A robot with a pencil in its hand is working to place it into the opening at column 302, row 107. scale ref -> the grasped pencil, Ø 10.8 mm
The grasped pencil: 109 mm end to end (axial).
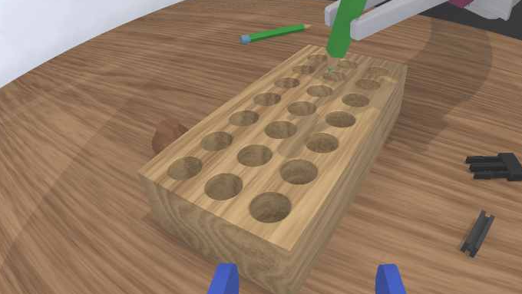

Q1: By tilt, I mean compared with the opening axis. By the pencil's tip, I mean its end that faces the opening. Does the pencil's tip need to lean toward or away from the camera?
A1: It needs to lean toward the camera.
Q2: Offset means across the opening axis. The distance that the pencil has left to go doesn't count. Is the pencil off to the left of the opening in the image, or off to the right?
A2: It's off to the right.
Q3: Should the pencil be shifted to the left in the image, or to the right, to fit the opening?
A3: It should be shifted to the left.
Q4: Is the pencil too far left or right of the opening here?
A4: right
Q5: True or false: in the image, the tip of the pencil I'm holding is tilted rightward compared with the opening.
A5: False
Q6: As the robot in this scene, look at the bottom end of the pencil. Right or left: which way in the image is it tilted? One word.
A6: left
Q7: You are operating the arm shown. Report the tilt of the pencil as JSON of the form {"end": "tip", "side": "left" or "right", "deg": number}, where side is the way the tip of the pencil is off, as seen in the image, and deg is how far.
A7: {"end": "tip", "side": "left", "deg": 10}
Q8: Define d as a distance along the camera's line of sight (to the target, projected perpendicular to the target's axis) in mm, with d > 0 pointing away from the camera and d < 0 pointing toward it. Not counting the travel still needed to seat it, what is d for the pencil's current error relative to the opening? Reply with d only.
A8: -6.7
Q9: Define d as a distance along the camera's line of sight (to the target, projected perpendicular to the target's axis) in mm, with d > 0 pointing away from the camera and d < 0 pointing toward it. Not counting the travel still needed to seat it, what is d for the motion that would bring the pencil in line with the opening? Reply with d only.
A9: 6.7
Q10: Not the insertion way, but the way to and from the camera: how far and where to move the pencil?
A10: 6.7 mm farther from the camera
